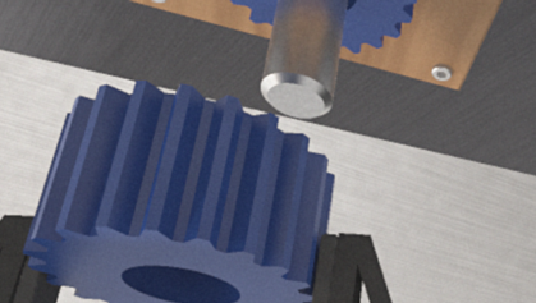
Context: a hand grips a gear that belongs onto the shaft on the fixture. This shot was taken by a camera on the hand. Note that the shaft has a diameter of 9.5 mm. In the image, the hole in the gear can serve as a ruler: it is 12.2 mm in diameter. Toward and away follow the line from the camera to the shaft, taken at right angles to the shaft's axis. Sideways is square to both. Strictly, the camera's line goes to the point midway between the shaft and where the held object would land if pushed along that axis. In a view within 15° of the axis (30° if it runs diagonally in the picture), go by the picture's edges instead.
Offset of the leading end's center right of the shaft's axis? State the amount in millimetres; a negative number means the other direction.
-8.6
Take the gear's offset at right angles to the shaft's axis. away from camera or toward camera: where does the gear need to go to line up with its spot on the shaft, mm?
away from camera, 2.1 mm
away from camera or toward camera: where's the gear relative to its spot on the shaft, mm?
toward camera, 2.1 mm
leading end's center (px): [210, 161]
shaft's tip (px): [296, 101]
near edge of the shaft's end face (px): [300, 85]
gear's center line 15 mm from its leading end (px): [185, 274]
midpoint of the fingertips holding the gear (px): [198, 232]
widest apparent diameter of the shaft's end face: 59 px
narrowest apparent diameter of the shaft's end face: 32 px
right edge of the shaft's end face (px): [324, 109]
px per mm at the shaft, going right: 7.8
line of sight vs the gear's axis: 61 deg
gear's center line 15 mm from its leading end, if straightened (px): [185, 274]
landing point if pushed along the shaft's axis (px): [229, 72]
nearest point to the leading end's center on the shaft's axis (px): [281, 187]
